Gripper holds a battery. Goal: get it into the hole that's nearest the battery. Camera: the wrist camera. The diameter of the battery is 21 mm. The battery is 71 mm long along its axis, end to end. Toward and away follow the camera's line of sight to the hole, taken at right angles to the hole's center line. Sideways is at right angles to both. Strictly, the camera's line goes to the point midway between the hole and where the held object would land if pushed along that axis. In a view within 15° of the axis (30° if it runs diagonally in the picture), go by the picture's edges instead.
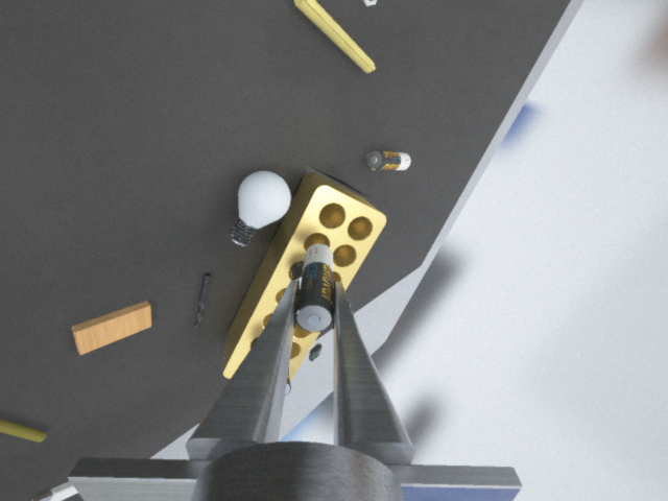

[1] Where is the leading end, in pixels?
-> x=319, y=255
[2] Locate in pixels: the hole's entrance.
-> x=316, y=245
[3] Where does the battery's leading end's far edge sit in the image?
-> x=324, y=266
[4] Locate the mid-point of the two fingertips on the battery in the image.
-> x=316, y=290
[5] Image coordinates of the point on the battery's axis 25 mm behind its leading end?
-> x=317, y=274
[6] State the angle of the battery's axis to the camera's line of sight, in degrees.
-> 30
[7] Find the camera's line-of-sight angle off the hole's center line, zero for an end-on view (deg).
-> 27
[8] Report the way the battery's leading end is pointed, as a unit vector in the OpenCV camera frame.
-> [0.00, -0.48, 0.88]
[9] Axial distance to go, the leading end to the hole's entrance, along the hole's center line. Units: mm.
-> 19 mm
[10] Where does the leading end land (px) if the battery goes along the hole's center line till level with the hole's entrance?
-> x=314, y=245
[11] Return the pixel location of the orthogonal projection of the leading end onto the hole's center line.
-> x=321, y=255
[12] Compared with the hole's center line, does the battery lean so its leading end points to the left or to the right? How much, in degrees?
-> 15 deg right
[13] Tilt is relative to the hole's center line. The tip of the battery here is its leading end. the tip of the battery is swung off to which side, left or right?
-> right
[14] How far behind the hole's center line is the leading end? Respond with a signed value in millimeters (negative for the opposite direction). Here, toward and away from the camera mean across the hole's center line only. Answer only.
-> -1
